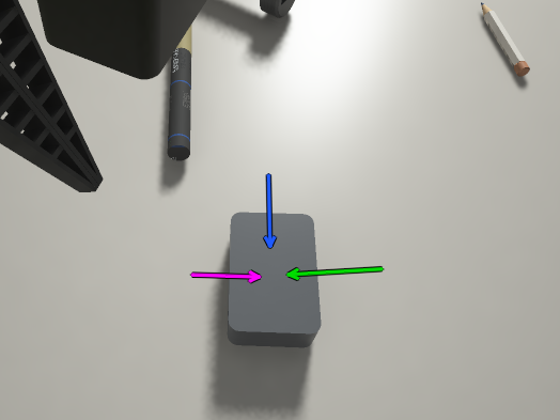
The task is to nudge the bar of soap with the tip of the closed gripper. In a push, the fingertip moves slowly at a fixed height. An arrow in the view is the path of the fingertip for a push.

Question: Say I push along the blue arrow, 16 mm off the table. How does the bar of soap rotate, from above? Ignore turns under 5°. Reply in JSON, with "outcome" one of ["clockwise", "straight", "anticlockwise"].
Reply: {"outcome": "straight"}
